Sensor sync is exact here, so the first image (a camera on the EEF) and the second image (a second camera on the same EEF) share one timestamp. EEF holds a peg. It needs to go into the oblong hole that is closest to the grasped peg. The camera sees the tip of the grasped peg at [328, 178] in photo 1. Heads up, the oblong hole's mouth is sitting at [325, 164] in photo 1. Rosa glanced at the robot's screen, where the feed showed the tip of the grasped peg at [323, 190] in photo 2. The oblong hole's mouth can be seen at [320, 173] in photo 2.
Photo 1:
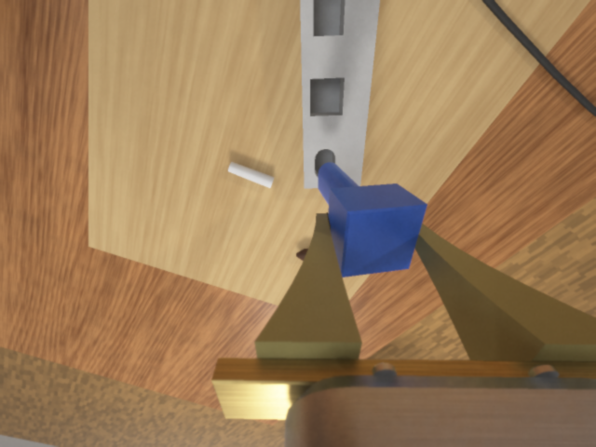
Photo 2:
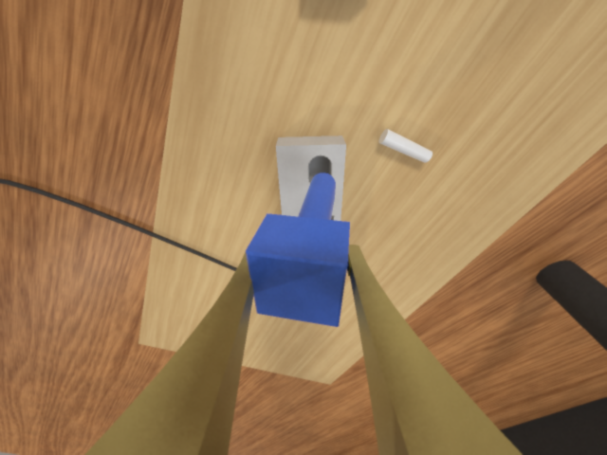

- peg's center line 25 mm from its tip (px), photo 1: [337, 190]
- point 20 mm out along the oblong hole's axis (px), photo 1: [327, 171]
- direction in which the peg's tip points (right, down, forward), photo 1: [-0.17, -0.50, 0.85]
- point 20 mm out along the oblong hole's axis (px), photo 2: [321, 183]
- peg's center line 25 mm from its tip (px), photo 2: [318, 208]
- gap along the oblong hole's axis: 33 mm
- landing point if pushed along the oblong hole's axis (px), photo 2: [320, 172]
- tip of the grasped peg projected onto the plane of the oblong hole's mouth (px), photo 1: [324, 165]

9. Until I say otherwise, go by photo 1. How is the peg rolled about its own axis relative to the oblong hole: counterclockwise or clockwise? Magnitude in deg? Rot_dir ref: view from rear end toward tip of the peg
clockwise, 1 degree

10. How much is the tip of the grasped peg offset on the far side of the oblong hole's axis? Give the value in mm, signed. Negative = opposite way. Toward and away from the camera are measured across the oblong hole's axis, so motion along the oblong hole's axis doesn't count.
1

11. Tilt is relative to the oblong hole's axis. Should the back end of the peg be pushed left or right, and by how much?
Left, 10°

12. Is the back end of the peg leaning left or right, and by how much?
Right, 10°
